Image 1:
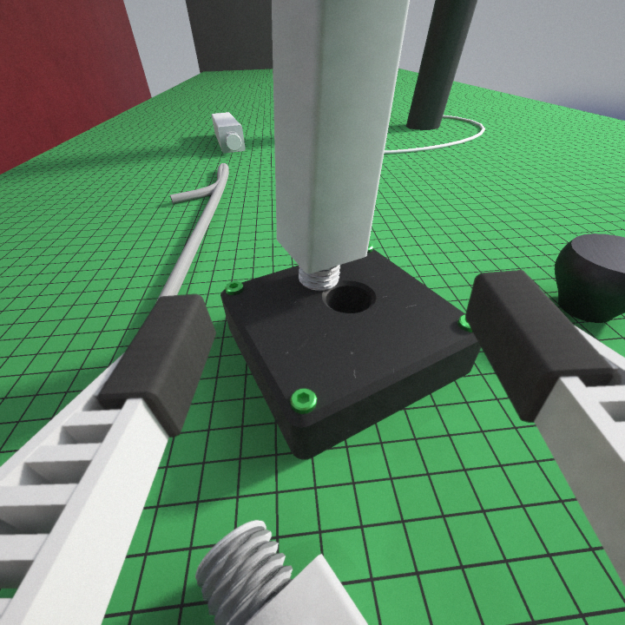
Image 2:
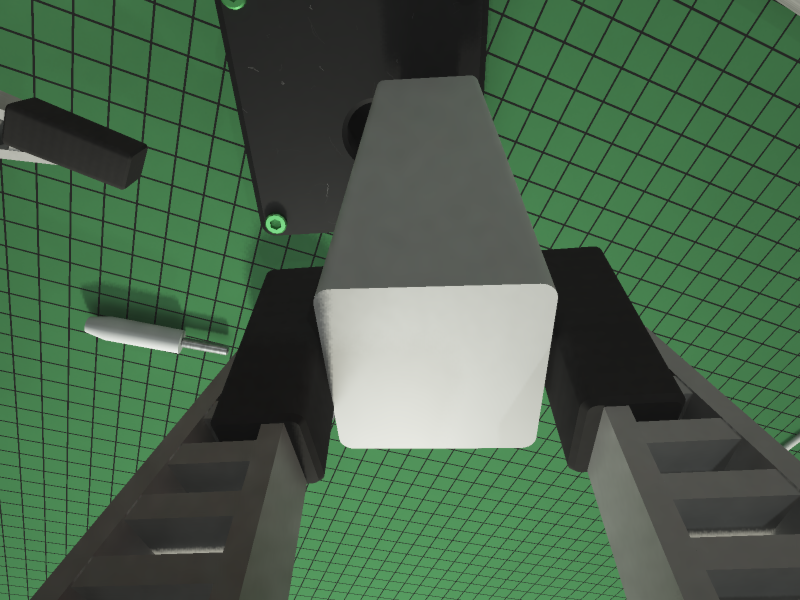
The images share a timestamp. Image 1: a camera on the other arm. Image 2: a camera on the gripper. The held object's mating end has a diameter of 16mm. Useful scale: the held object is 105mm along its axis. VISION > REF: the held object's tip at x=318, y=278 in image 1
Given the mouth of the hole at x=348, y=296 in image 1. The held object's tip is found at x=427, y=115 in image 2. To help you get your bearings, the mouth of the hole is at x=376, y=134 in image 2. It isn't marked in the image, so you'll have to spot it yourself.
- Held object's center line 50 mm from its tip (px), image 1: x=328, y=137
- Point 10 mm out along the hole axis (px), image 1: x=350, y=272
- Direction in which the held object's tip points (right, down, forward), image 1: [-0.04, 0.72, 0.70]
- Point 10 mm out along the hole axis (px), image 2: x=377, y=144
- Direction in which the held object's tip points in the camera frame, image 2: [0.04, -0.58, 0.82]
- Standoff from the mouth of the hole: 0.8 mm
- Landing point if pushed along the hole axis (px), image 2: x=427, y=114
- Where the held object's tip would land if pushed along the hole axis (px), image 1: x=318, y=280

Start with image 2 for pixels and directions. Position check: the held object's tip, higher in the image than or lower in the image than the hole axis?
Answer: Higher

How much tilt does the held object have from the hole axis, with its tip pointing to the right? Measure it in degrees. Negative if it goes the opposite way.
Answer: 5

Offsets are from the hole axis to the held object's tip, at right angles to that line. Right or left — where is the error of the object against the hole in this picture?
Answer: Right

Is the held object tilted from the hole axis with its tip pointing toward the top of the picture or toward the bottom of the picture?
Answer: Up

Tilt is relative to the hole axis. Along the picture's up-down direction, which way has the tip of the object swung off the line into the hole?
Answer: Upward

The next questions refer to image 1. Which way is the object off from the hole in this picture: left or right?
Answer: left

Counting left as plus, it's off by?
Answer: 11.5 mm
